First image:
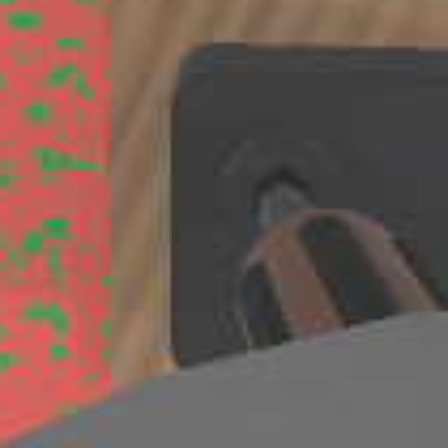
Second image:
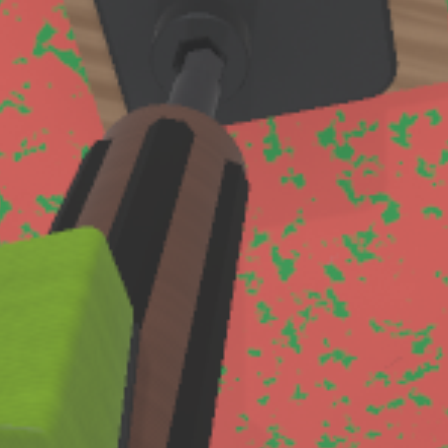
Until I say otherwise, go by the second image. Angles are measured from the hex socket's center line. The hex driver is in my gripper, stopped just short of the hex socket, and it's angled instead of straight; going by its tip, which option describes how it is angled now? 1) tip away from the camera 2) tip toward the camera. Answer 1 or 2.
1
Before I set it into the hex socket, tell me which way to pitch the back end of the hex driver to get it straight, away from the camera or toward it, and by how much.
Away from the camera by 4°
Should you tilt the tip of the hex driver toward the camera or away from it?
toward
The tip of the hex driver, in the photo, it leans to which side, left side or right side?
right
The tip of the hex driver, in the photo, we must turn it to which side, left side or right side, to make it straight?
left
